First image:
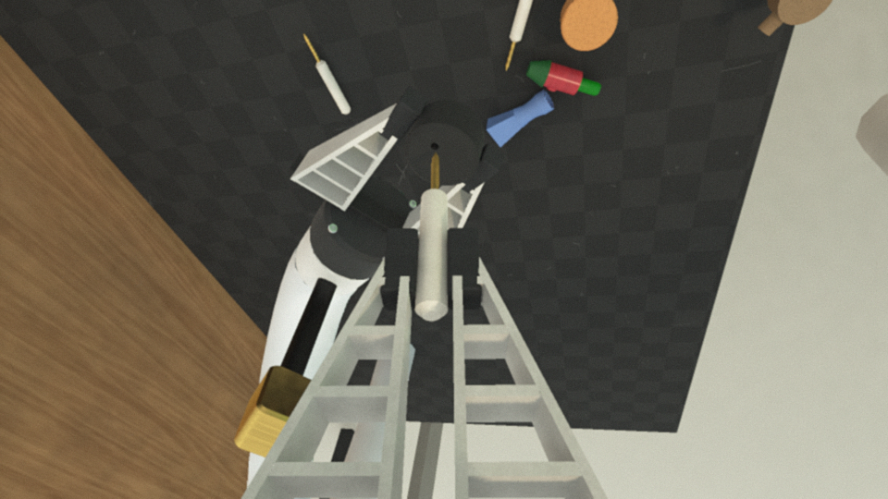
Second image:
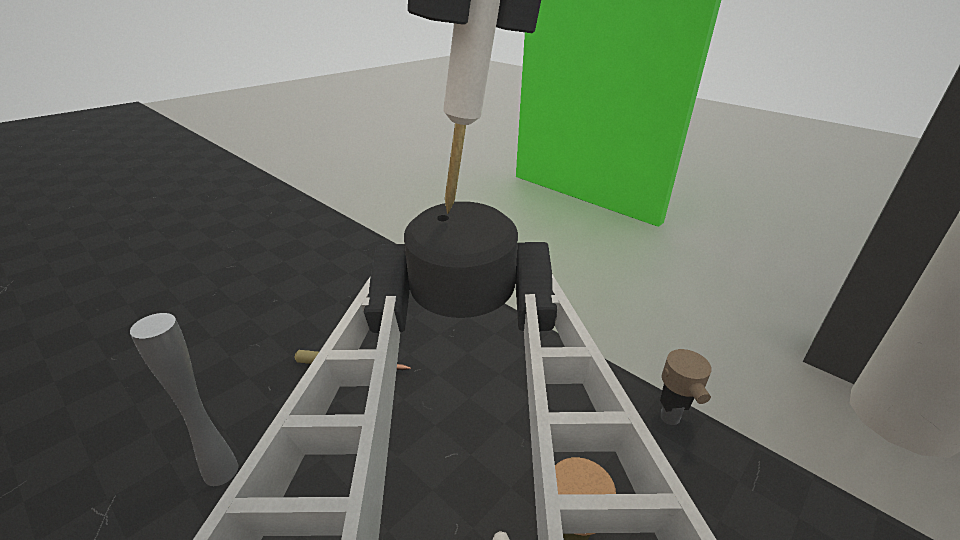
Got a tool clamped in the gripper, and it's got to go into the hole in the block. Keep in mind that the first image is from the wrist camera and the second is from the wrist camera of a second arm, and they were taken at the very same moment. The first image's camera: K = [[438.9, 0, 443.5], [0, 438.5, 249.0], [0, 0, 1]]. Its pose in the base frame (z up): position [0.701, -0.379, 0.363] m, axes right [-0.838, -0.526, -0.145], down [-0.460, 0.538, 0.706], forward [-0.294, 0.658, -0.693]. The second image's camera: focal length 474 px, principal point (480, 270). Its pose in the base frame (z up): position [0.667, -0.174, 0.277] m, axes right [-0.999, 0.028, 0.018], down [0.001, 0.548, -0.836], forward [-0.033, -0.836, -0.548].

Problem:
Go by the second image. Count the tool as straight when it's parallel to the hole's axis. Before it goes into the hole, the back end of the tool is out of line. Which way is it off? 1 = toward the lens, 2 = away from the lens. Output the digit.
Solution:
2
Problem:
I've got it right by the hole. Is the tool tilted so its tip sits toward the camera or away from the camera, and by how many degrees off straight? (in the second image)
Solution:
Tip toward the camera, 6°
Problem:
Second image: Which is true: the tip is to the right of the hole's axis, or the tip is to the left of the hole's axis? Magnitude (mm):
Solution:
Right, 1.4 mm
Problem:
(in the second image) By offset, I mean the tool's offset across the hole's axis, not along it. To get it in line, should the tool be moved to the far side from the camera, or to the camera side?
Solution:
To the far side from the camera, 0.9 mm.
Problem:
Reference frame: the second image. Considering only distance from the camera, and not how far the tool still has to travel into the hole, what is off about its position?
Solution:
It is too close to the camera
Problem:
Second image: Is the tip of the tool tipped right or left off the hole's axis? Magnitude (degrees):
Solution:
Left, 10°
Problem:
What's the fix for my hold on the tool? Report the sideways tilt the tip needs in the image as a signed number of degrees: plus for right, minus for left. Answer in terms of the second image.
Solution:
10°
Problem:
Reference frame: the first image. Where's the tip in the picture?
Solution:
(435, 152)
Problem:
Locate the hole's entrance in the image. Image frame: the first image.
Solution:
(434, 146)
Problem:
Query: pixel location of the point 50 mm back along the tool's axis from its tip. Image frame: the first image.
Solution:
(433, 251)
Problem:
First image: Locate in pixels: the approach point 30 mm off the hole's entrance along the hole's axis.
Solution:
(415, 198)
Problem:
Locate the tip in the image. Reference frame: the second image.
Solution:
(447, 213)
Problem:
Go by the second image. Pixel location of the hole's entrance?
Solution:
(442, 218)
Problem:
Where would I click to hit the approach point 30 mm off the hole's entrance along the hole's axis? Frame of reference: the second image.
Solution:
(436, 105)
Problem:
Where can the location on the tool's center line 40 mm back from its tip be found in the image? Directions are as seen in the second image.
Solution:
(471, 49)
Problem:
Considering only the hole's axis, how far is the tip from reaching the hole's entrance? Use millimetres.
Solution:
1.9 mm
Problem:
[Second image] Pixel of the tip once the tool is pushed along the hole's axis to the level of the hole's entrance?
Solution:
(448, 219)
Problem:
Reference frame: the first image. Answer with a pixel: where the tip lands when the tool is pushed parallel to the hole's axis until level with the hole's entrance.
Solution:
(436, 149)
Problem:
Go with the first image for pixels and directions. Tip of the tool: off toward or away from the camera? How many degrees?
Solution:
Away, 4°
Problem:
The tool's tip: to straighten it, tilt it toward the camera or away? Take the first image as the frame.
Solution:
Toward, by 4°.
